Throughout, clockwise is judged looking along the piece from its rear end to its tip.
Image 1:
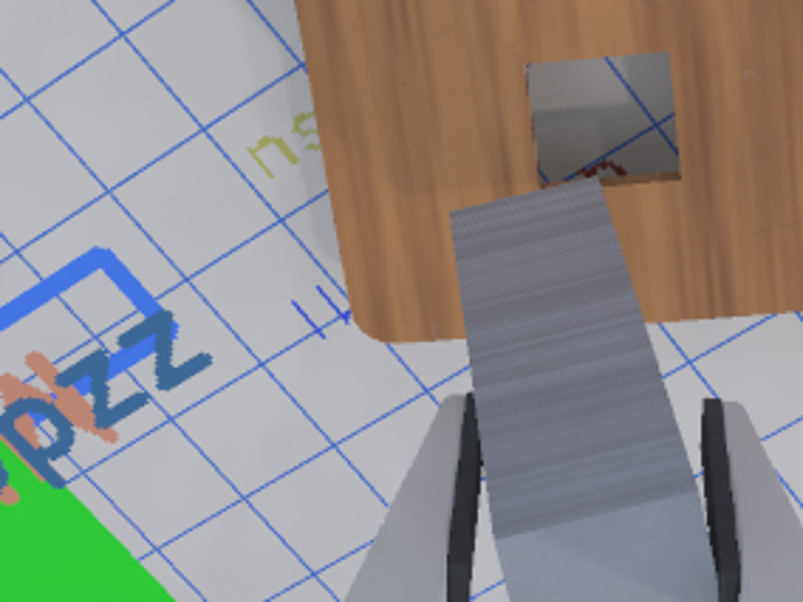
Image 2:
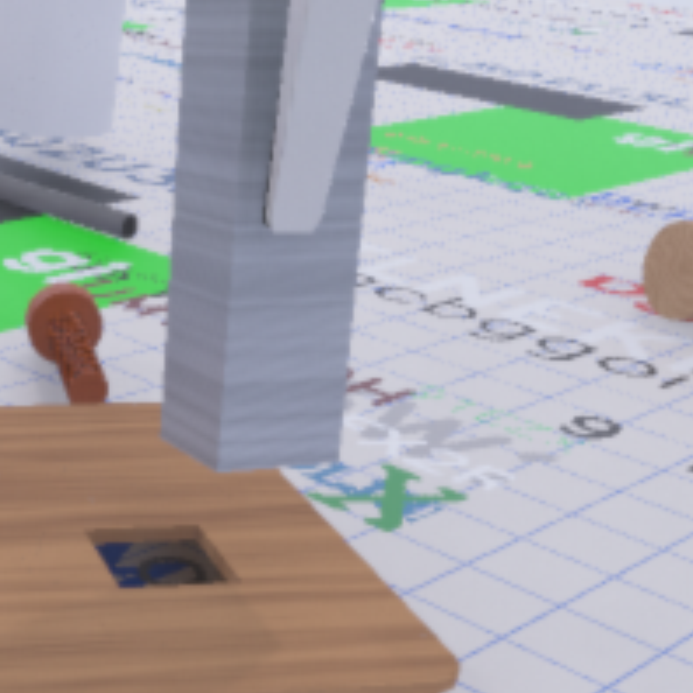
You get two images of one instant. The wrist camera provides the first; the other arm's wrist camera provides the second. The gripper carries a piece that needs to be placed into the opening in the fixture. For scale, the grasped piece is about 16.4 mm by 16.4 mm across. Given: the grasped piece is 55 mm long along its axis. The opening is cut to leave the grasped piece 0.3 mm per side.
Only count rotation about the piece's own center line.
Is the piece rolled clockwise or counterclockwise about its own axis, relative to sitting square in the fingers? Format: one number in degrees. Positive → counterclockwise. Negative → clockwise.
12.3
